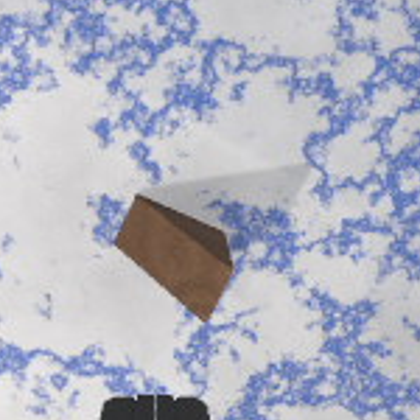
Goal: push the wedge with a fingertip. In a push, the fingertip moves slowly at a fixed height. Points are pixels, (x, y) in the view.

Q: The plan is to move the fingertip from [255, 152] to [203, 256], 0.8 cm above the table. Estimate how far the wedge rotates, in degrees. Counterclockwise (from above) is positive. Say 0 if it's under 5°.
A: -20
